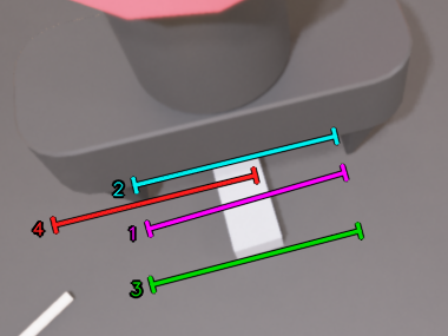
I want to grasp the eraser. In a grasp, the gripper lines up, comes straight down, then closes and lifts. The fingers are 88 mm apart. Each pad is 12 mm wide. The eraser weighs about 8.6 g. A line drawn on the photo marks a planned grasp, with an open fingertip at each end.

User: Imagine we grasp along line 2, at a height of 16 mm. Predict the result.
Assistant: The fingers miss it, and close on air.
